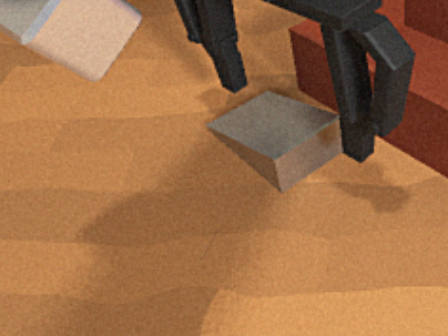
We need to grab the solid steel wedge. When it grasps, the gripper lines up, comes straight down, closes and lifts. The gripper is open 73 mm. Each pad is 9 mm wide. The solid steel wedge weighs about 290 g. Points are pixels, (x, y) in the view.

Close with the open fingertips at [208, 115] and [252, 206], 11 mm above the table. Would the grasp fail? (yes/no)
yes
